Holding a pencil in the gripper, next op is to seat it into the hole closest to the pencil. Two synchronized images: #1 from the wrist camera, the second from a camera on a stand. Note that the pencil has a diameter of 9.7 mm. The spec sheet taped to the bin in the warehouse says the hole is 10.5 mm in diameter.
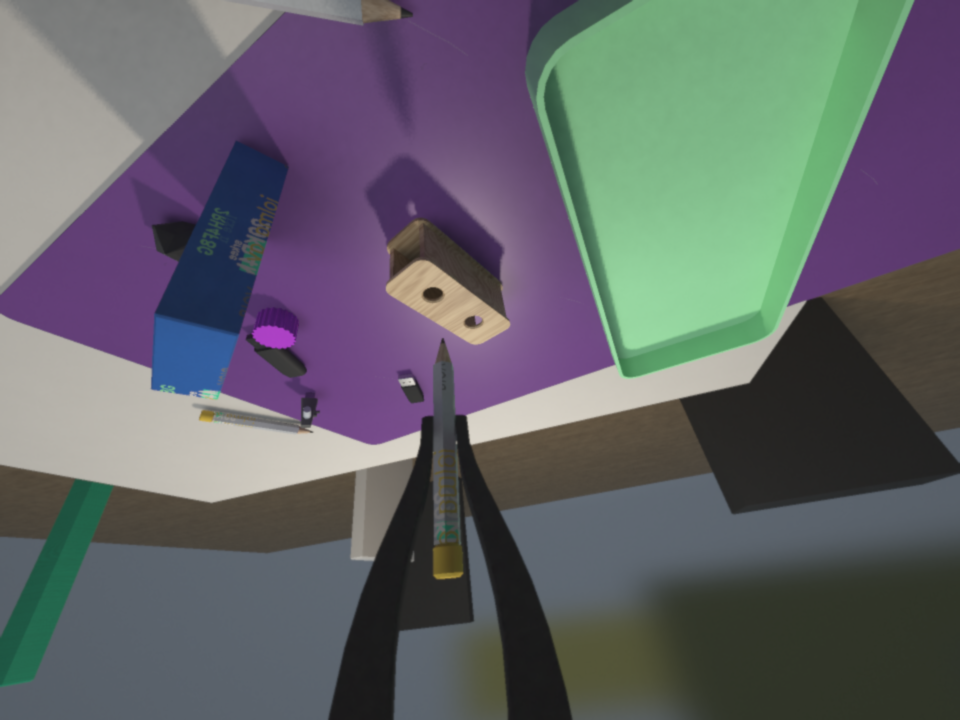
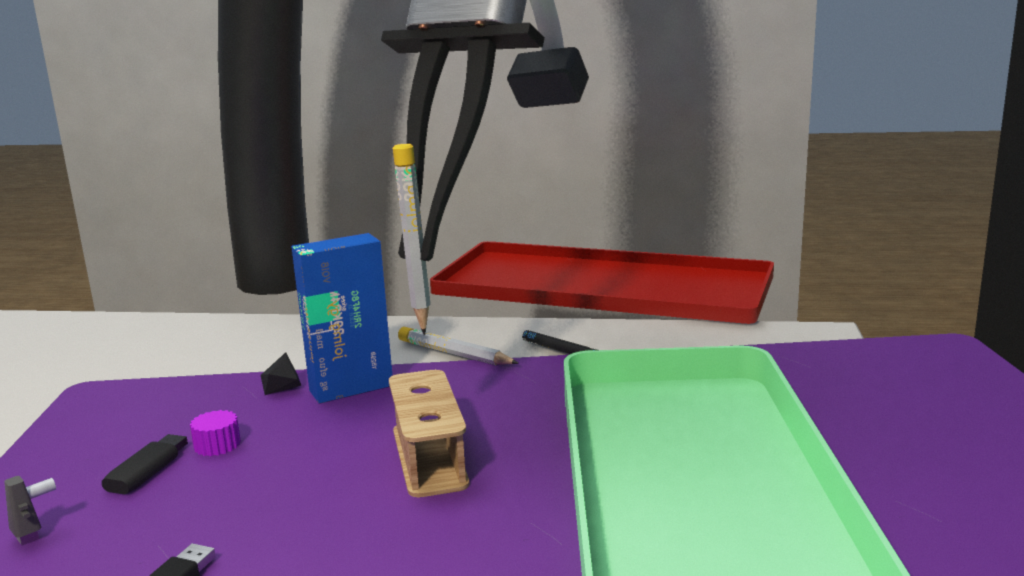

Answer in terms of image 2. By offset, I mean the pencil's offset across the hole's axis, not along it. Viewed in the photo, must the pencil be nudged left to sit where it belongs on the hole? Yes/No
Yes
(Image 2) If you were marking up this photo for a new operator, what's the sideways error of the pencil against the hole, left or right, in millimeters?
Right, 3.9 mm
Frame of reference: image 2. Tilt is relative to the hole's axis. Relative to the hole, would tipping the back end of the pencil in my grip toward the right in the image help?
Yes
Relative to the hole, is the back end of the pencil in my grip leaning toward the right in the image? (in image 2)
No
